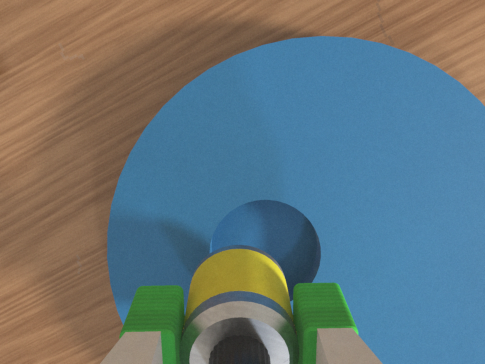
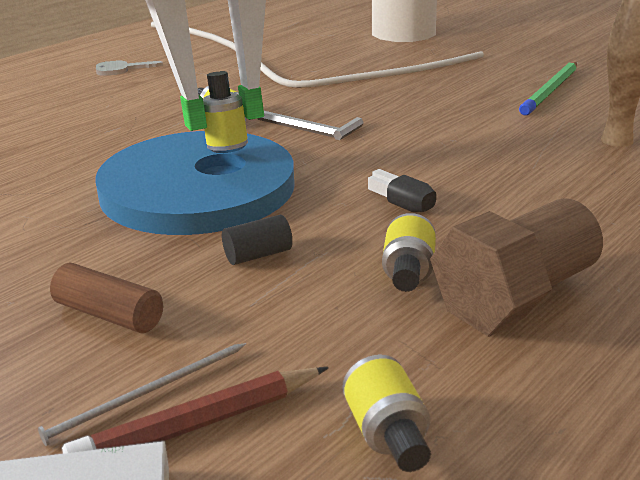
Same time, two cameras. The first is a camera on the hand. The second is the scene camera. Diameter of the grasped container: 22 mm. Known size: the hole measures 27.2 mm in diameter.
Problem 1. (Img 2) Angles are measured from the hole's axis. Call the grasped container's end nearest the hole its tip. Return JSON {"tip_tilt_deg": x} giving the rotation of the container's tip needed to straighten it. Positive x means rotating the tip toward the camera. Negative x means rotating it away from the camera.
{"tip_tilt_deg": -7}
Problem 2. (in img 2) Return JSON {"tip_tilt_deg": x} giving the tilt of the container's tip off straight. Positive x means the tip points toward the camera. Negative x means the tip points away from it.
{"tip_tilt_deg": 7}
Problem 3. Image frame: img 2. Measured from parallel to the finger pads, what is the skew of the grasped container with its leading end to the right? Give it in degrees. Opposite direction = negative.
0
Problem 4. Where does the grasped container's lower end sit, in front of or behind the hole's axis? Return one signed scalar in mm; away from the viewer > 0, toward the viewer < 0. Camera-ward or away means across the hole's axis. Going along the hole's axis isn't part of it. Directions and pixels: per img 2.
6.7
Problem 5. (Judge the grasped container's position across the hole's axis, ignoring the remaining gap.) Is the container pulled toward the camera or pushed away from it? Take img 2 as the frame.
pushed
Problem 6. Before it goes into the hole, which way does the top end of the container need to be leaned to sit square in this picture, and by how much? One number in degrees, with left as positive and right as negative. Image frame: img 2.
-3°
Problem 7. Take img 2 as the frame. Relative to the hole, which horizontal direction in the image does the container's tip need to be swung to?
Left
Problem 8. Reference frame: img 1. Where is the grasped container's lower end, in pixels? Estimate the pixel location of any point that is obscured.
[238, 284]
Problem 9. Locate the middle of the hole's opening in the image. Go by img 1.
[265, 254]
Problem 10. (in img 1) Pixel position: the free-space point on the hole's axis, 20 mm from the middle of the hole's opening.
[268, 284]
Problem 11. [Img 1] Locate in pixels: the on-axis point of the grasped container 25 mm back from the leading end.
[239, 350]
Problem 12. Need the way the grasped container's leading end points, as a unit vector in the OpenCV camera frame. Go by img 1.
[-0.02, -0.29, 0.96]
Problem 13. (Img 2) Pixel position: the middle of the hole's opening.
[220, 164]
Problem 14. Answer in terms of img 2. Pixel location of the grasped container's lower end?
[228, 148]
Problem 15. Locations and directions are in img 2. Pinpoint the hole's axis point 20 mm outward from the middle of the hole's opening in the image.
[216, 129]
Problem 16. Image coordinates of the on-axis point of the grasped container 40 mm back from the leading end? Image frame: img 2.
[217, 74]
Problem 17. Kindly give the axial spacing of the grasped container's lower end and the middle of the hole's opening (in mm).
6.0 mm
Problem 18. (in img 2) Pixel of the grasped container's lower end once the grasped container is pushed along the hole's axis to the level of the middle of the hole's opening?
[229, 158]
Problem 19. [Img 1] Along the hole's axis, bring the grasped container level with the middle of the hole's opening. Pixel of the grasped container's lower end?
[238, 275]
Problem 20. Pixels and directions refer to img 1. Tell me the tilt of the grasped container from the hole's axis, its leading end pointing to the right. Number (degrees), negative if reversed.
-1
